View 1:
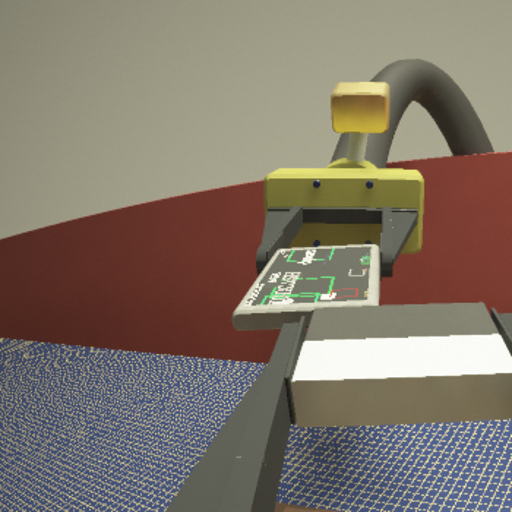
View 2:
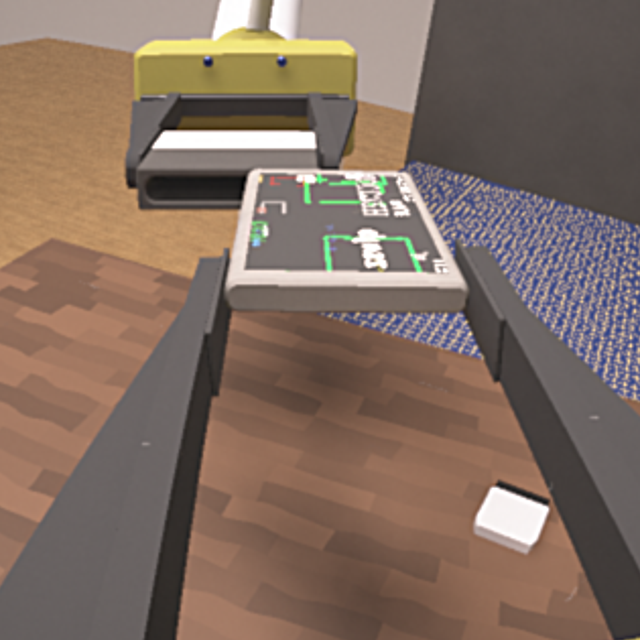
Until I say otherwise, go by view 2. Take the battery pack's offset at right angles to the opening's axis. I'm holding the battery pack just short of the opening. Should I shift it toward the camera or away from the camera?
I should shift it away from the camera.
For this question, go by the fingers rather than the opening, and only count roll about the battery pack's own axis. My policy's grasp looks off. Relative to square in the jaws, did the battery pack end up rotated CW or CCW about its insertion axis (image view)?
CW
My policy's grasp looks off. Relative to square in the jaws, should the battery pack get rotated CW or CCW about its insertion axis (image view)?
CCW
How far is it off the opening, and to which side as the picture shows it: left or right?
31 mm to the right
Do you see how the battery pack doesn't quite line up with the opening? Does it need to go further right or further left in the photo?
It needs to go further left.
